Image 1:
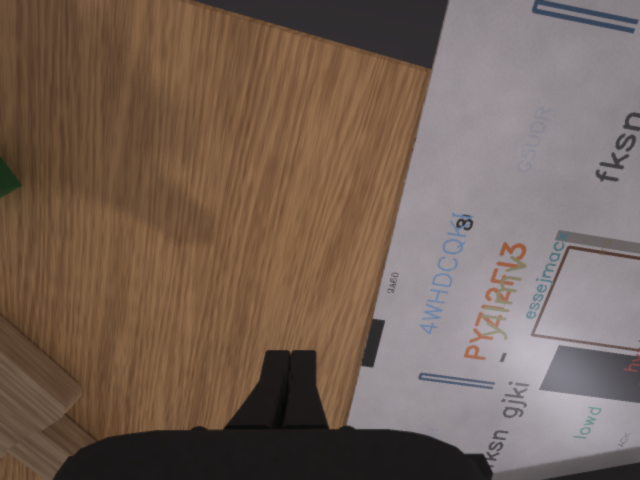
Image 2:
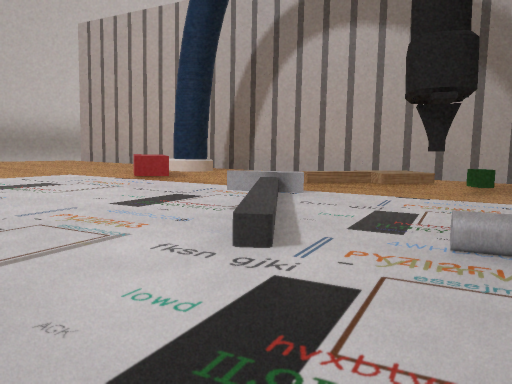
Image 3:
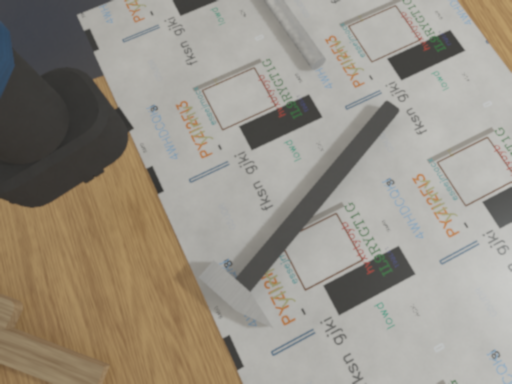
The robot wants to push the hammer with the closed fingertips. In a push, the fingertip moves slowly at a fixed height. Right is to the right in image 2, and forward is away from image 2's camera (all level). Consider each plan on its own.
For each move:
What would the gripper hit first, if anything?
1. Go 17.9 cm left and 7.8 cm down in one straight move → The table
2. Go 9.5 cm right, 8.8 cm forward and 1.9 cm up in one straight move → Nothing
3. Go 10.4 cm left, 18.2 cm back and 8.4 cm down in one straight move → The table
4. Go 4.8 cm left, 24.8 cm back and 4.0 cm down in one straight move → The steel rod
